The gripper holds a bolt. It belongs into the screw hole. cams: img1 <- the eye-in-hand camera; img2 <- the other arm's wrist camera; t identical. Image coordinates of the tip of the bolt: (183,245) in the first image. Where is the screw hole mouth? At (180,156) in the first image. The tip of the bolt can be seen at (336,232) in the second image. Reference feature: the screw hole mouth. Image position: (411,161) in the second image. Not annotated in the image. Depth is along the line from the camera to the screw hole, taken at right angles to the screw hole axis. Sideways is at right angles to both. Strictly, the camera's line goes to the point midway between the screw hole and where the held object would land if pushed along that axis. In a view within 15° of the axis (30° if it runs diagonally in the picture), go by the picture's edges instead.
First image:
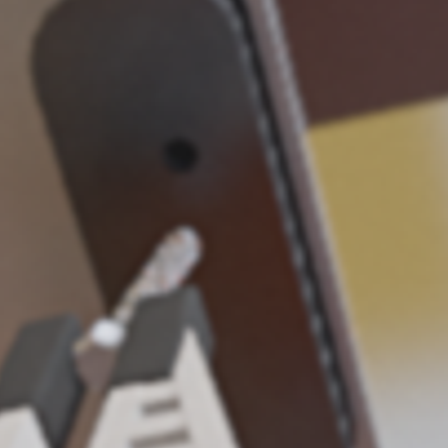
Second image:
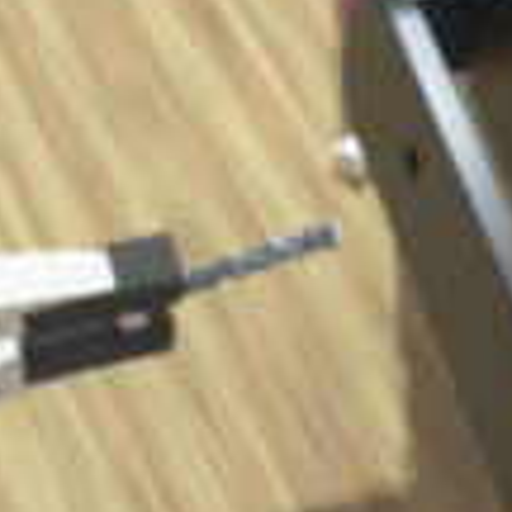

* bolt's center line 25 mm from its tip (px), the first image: (116,345)
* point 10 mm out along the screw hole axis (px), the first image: (170,180)
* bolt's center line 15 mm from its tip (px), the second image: (224,270)
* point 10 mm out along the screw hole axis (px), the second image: (338,177)
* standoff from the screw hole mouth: 12.8 mm
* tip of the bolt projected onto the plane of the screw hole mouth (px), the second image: (431,210)
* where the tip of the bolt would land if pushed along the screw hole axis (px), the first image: (194,209)
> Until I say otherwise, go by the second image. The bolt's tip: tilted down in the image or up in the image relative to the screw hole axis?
up
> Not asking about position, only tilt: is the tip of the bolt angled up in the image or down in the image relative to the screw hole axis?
up
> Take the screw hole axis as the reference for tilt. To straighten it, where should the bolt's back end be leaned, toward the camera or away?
It should be leaned toward the camera.
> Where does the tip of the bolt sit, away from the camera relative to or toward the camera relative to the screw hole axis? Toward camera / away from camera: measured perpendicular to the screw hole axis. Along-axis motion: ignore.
toward
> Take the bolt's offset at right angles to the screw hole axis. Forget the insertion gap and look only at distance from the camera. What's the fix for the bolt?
Move it away from the camera.
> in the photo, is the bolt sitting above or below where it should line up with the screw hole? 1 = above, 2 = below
2
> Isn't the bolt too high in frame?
No
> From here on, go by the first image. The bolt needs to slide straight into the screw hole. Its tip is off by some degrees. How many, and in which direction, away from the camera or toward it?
7 degrees, toward the camera.
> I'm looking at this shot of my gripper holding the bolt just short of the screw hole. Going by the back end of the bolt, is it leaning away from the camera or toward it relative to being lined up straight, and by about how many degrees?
Away from the camera, 7°
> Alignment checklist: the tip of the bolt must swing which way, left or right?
left
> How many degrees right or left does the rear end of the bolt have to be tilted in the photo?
9° right.
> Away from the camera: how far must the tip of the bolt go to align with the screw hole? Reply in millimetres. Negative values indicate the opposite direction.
-6.5
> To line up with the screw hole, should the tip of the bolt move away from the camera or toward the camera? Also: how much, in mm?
toward, 6.5 mm
